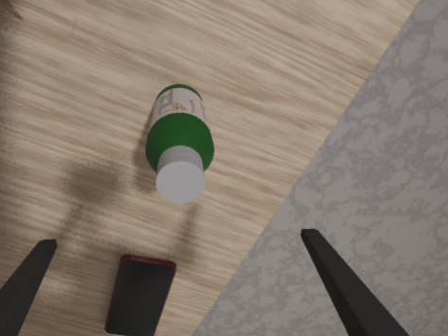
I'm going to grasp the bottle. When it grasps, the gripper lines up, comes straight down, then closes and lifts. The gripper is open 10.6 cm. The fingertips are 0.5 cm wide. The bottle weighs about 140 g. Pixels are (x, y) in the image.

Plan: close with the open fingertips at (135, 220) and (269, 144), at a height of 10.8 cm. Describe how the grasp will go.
The fingers miss it, and close on air.
